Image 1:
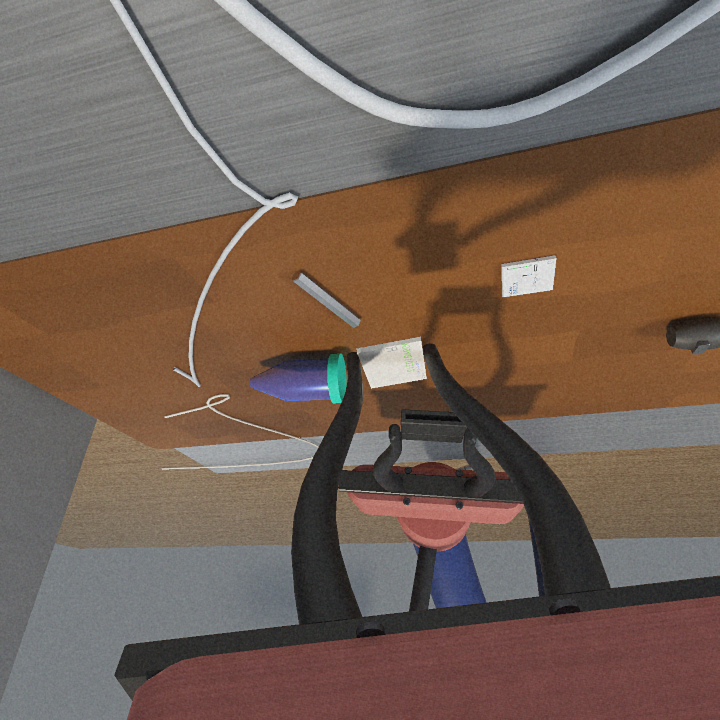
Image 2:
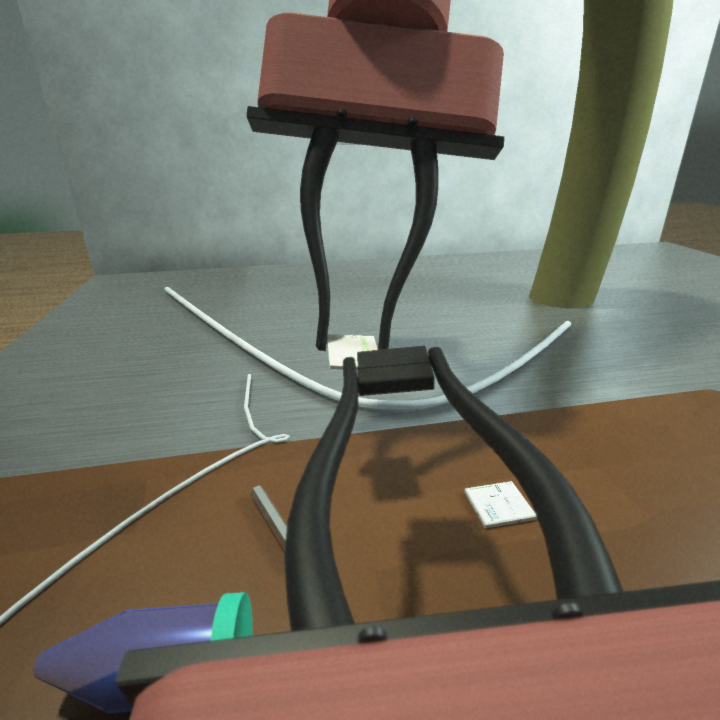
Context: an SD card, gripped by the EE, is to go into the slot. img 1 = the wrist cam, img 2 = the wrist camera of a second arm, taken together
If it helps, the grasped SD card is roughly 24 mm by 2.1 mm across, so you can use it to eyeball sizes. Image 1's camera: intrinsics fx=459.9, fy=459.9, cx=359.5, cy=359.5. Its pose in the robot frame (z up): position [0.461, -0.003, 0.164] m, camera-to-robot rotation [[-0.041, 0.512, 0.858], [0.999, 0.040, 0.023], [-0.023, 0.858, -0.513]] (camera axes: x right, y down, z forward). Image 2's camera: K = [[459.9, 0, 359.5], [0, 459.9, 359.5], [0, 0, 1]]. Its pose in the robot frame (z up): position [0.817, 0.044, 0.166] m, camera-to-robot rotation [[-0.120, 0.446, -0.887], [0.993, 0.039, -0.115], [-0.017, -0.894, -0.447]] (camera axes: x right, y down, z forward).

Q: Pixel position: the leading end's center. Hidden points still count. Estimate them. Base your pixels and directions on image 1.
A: (398, 381)

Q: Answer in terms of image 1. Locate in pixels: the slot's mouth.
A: (433, 417)

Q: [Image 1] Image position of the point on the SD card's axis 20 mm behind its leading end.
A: (392, 359)

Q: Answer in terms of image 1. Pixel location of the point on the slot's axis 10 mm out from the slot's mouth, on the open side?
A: (434, 409)

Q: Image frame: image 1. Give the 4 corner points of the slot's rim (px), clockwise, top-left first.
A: (405, 413), (462, 416), (462, 421), (405, 418)

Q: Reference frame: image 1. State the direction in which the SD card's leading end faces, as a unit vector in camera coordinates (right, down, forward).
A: [0.19, 0.47, 0.86]

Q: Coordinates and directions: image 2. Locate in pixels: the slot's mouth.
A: (391, 354)

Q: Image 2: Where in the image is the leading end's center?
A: (356, 368)

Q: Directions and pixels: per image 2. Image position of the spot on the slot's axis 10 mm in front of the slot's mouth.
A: (389, 343)

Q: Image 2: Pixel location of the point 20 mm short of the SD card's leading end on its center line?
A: (352, 347)

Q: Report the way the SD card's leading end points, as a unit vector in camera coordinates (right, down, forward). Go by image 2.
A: [0.11, 0.49, -0.87]

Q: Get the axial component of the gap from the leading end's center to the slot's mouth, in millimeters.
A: 11

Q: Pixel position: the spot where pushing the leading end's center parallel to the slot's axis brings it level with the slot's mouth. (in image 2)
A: (356, 381)

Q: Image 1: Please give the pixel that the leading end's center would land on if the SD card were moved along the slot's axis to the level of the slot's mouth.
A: (399, 391)

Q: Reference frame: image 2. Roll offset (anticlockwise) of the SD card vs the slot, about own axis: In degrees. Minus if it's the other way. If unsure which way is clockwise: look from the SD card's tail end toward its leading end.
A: +11

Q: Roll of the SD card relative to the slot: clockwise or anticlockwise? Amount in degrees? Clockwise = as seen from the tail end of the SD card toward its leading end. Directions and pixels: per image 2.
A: 11° anticlockwise

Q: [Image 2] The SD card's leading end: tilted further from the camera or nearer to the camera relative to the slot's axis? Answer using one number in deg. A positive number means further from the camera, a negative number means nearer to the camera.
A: 0

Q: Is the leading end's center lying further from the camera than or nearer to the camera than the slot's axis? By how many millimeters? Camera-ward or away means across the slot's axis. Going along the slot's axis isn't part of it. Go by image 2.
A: 12 mm further

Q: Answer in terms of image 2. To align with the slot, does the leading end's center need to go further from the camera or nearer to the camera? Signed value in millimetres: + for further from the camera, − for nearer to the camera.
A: -12

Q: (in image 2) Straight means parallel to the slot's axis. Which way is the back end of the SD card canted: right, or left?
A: It's canted left.

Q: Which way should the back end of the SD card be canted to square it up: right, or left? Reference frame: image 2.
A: It should be canted right.

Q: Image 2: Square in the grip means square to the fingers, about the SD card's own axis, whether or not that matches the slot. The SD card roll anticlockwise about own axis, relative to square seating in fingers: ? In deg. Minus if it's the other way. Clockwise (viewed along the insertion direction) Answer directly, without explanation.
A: 0

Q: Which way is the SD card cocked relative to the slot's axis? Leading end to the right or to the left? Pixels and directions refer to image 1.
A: Right

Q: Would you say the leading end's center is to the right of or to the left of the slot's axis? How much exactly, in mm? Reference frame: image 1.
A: 16 mm left
